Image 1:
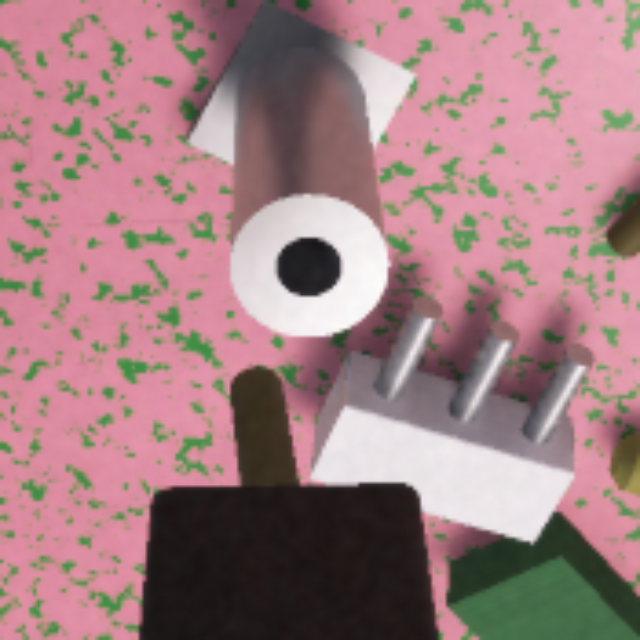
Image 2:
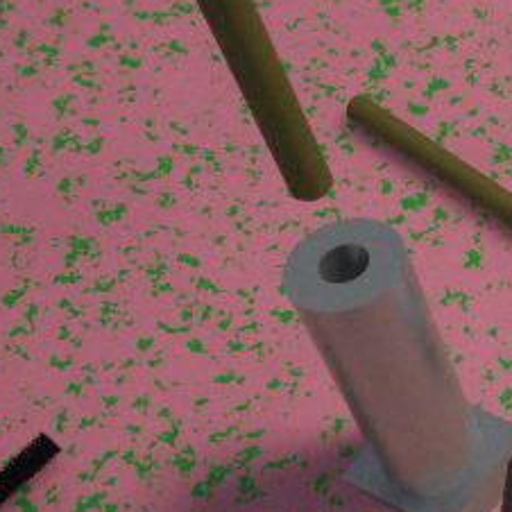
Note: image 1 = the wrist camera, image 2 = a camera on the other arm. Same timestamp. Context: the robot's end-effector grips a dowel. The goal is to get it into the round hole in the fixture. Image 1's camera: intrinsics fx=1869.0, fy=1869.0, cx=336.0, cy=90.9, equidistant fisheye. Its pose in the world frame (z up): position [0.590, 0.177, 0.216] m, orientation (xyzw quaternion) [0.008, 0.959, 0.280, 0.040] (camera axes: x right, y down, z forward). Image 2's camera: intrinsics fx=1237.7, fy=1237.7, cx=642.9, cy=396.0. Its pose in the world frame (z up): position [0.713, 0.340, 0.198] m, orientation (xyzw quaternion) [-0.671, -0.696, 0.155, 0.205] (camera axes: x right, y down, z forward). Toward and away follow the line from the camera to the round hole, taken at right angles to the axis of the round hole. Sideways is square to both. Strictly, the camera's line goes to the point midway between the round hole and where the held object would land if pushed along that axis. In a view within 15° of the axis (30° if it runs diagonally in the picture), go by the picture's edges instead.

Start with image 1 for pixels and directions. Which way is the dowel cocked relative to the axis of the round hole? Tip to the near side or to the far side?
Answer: far side
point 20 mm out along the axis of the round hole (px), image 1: (313, 352)
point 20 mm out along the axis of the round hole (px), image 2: (295, 159)
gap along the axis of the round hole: 20.2 mm
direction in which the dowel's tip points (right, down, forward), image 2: [0.16, 0.64, 0.75]
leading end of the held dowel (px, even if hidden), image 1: (256, 387)

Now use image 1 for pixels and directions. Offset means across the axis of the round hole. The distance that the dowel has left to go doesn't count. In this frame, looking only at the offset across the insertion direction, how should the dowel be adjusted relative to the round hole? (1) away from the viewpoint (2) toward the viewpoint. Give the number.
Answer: 2

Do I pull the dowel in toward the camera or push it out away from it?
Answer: Pull it in toward the camera, 3.9 mm.
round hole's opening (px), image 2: (343, 263)
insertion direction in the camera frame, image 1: [-0.04, -0.36, 0.93]
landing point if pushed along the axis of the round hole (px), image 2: (362, 294)

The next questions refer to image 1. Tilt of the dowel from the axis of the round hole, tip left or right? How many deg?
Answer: left, 4°
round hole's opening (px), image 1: (309, 267)
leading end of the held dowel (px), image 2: (314, 190)
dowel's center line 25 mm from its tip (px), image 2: (233, 18)
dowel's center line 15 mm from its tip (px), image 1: (266, 458)
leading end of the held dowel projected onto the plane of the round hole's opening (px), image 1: (256, 299)
